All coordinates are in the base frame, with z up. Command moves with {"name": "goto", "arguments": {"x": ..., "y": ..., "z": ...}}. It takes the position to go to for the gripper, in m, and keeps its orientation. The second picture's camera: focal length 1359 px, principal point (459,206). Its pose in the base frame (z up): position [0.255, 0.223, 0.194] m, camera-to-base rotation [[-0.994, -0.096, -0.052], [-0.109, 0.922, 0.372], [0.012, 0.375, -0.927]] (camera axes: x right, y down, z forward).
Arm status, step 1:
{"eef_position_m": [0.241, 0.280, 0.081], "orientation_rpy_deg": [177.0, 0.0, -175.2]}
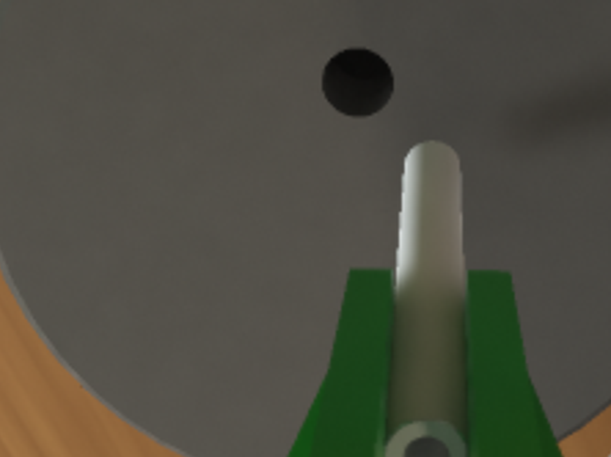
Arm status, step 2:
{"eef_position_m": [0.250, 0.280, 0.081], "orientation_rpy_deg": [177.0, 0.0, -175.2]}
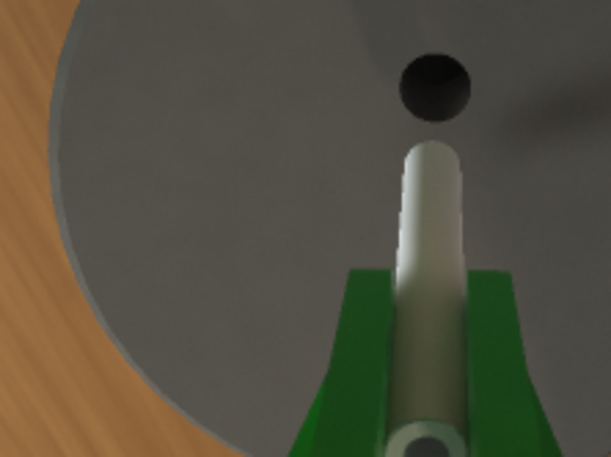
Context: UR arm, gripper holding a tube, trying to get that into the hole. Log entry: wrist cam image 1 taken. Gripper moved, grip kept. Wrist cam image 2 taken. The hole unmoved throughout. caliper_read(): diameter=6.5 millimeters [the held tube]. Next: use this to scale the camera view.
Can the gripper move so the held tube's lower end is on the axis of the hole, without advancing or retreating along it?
{"name": "goto", "arguments": {"x": 0.250, "y": 0.272, "z": 0.081}}
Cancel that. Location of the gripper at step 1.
[0.241, 0.280, 0.081]
